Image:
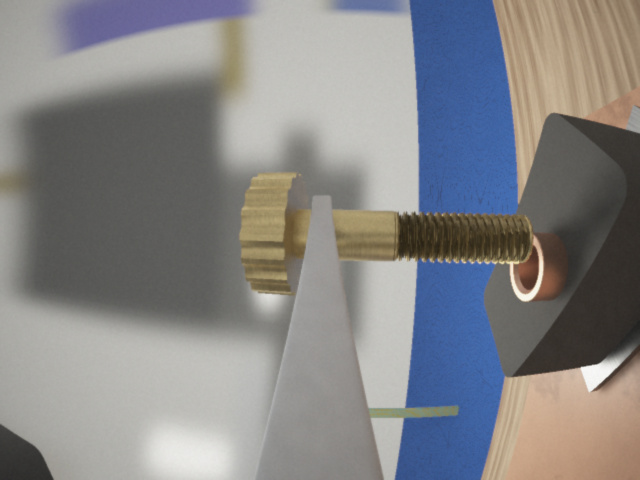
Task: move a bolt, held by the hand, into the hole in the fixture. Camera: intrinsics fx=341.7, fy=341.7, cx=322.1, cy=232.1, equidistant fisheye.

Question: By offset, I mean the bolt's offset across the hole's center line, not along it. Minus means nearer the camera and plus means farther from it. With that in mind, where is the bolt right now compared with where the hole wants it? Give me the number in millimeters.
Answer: -10.1 mm
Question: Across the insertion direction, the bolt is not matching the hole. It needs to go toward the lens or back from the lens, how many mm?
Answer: Back from the lens, 10.1 mm.
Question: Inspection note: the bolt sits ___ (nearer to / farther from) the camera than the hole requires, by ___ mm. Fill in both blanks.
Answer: Nearer to, 10.1 mm
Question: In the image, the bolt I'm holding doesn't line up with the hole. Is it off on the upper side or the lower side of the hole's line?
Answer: upper
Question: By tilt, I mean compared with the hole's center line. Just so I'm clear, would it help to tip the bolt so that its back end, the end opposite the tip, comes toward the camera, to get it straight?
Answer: Yes
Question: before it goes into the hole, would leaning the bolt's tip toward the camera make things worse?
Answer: yes
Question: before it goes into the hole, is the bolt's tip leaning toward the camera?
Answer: yes
